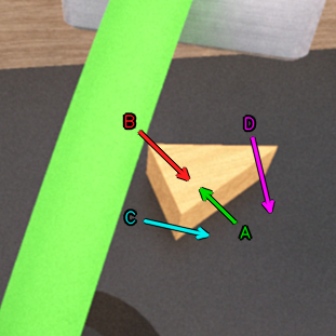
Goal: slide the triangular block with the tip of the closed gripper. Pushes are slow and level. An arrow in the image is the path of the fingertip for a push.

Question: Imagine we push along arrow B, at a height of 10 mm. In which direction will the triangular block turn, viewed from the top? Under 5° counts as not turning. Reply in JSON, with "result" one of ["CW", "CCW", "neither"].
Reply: {"result": "CCW"}
